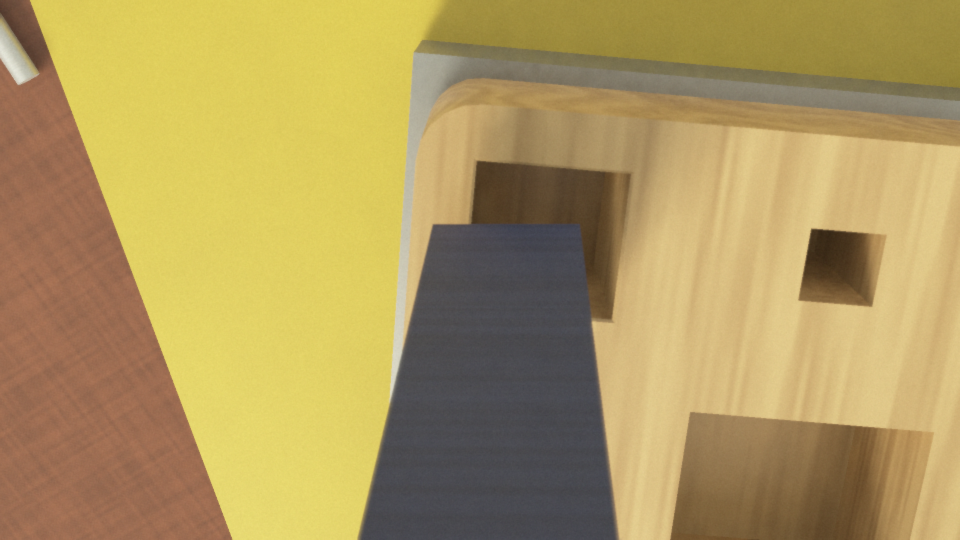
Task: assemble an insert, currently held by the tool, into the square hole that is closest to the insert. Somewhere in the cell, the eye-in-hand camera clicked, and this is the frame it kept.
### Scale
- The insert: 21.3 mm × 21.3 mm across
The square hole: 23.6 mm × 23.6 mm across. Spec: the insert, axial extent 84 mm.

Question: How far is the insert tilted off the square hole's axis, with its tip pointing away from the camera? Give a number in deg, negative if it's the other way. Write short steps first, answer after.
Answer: If it were straight, the insert would be seen about 18° from end-on
It's seen about 24° from end-on
Its rear end leans 24 - 18 = 6° away from the camera, so its tip points towards the camera
Answer: -6
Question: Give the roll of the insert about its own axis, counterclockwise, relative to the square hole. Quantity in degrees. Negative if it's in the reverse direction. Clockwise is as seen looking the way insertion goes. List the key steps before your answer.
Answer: Across its tip, its midline runs from [434, 291] to [578, 291]
Matched to the square hole, that would run from [435, 284] to [577, 298]
So it's rolled about 6° counterclockwise
Answer: +6
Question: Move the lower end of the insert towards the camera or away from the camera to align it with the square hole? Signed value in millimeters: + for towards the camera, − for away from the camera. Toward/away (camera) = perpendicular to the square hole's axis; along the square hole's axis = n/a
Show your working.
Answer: Tip at [506, 291], square hole at [545, 242]
Gap along the axis ≈ 8.7 mm
Pushed straight in, it lands at [505, 274]
Its miss has a component of 26.9 px away from the camera
Scale that way ≈ 6.17 px/mm
Offset = 26.9 / 6.17 = 4.4 mm
Answer: +4.4
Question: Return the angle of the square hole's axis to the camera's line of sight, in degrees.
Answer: 16°
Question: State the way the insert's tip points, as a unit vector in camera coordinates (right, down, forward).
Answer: [0.04, -0.38, 0.92]
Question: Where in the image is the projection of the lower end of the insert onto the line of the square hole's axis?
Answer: [548, 258]
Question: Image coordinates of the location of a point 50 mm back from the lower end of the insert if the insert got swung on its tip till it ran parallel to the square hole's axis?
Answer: [514, 438]
